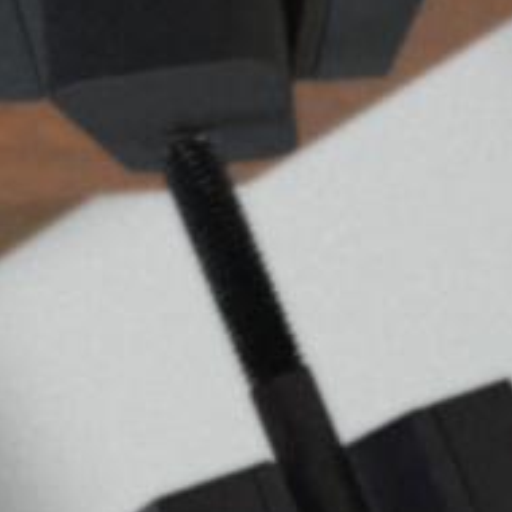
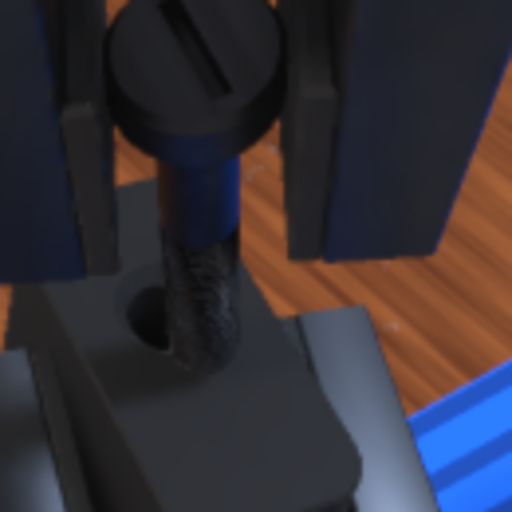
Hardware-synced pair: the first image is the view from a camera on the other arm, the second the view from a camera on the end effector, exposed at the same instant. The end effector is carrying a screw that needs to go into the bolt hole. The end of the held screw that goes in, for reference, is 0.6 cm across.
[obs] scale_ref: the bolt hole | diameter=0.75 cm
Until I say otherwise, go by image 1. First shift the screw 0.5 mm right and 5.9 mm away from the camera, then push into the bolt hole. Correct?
Not yet. Swing the screw's rear end 15.8° left and 8.5° away from the camera, pivoting on its leading end. Then make that move, and push it straight in.
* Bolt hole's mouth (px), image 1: (190, 139)
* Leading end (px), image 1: (186, 149)
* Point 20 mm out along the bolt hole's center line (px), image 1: (209, 346)
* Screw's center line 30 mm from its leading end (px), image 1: (312, 462)
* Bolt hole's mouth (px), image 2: (170, 307)
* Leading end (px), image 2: (203, 344)
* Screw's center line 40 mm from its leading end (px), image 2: (195, 70)
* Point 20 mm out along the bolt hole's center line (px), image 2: (218, 145)
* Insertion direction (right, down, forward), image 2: [-0.11, 0.47, 0.87]
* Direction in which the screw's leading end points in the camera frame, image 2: [0.11, 0.28, 0.95]
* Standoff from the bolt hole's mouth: 2.2 mm
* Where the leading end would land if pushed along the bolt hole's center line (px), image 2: (198, 359)
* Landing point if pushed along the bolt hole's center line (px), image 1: (183, 125)

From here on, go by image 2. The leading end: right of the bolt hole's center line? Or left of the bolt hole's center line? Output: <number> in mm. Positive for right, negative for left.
3.7

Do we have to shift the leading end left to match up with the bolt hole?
Yes

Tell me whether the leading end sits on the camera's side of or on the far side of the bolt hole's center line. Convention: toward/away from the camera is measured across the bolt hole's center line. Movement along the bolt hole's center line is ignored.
Camera's side
